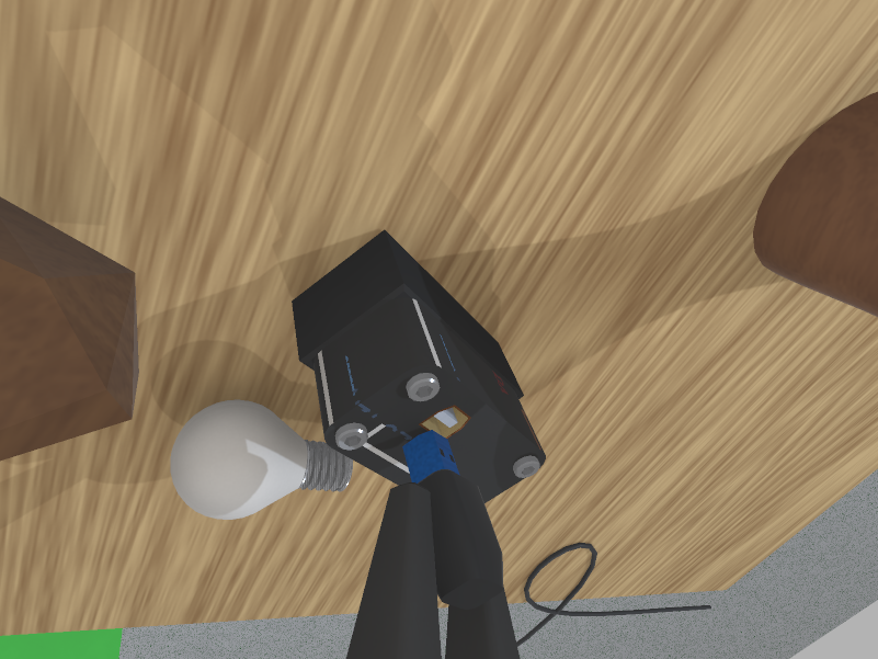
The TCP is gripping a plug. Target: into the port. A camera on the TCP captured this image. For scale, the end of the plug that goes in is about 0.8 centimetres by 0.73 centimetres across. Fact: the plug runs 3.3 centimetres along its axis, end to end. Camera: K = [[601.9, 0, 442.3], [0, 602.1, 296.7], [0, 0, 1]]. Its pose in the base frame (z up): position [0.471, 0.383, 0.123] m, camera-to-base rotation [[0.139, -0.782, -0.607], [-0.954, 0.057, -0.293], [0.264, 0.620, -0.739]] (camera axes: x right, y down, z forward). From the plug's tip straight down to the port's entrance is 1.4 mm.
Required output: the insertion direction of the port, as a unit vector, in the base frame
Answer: [0.00, 0.00, -1.00]
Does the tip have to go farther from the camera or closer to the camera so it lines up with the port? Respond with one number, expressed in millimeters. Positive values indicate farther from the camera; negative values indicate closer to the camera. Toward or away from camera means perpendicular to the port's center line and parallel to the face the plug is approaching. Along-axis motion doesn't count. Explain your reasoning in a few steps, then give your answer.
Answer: Tip at [426, 443], port at [446, 422]
Gap along the axis ≈ 1.4 mm
Pushed straight in, it lands at [425, 437]
Its miss has a component of 7.6 px farther from the camera
Scale that way ≈ 2.81 px/mm
Offset = 7.6 / 2.81 = 2.7 mm
Answer: -2.7
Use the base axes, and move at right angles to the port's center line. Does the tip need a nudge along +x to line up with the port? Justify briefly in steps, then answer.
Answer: Move right ≈ 5.5 mm, along [0.33, -0.95, 0.00]
Move farther from the camera ≈ -2.7 mm, along [-0.95, -0.33, 0.00]
x: 5.5 × 0.33 + -2.7 × -0.95 = 4.4 mm
Answer: Yes
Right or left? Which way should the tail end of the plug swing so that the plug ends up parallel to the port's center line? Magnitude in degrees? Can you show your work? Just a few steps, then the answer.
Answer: Tip at [426, 443]
30 mm back along its center line: [467, 578]
If it were straight, that would be at [467, 578]
The difference has a component of 0.0 px left
At about 5.67 px/mm, that's 0.0 / 5.67 = 0.0 mm
Its tail end leans asin(0.0 / 30) = 0° that way
Answer: 0°
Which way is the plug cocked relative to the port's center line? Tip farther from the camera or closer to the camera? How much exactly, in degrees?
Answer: 0°
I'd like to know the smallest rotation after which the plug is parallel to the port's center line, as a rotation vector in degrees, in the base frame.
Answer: [0, 0, 0]
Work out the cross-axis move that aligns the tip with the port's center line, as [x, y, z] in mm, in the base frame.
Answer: [4.3, -4.3, 0.0]
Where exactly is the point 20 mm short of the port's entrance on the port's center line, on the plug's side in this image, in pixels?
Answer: [475, 504]
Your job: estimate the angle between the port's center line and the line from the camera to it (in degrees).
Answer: 53°
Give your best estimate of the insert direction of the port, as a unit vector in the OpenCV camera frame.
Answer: [-0.26, -0.62, 0.74]
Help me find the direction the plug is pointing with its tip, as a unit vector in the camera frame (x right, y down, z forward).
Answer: [-0.26, -0.62, 0.74]
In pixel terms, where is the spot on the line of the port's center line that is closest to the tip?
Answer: [448, 427]
